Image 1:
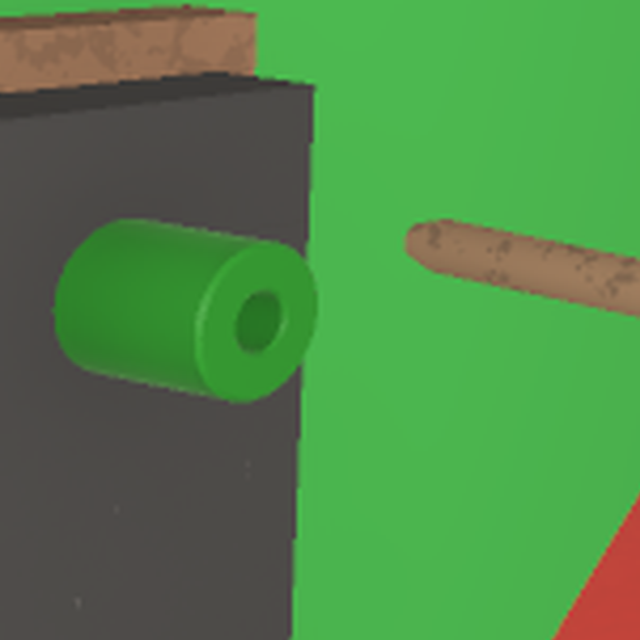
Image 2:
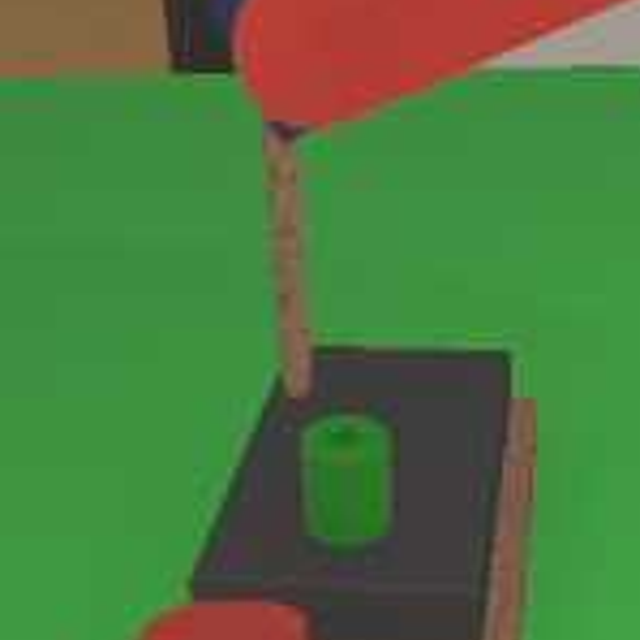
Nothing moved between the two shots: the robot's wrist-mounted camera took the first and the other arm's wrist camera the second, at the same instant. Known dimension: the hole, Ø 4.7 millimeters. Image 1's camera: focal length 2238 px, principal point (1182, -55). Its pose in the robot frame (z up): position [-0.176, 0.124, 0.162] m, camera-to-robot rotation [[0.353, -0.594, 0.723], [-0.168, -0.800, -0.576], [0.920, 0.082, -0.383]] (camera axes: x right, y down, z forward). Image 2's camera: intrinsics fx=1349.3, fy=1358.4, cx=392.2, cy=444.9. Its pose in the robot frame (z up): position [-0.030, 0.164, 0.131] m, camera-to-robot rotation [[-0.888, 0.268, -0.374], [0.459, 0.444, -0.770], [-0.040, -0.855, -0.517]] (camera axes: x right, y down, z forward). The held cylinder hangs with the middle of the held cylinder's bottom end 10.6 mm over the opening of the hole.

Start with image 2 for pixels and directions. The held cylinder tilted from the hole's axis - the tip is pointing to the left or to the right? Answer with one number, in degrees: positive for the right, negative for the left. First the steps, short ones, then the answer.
Tip at (297, 392)
30 mm back along its center line: (280, 170)
If it were straight, that would be at (278, 173)
The difference has a component of 2.4 px to the right
At about 8.29 px/mm, that's 2.4 / 8.29 = 0.3 mm
Its back end leans asin(0.3 / 30) = 1° that way, so its tip points to the left
So: -1
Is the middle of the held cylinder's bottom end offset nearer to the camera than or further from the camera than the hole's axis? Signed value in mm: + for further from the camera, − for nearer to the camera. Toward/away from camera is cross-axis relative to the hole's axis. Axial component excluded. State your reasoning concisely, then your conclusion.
Image 2: tip at (297, 392), hole at (343, 435)
Image 1: tip at (415, 240), hole at (261, 322)
Let g be the gap along the axis, d the offset away from image 2's camera, and s the offset to the right in image 2
s ≈ -5.8 mm
In image 2 it looks 6.0 mm out along the axis: 0.86 g + 0.51 d + 0.01 s = 6.0
In image 1 it looks -8.2 mm across the axis (down is positive): 0.86 d + 0.51 s = -8.2
Solving: g = 10.7 mm, d = -6.1 mm
So: -6.1
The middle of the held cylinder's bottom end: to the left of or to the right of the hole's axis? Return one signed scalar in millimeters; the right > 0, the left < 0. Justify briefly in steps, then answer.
Tip at (297, 392), hole at (343, 435)
Gap along the axis ≈ 10.6 mm
Pushed straight in, it lands at (303, 460)
Its miss has a component of 42.0 px to the left
Scale that way ≈ 7.25 px/mm
Offset = 42.0 / 7.25 = 5.8 mm
So: -5.8
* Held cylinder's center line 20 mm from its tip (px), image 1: (632, 286)
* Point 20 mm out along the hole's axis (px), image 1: (471, 362)
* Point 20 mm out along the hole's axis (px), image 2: (334, 304)
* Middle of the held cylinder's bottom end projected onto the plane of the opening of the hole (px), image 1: (308, 222)
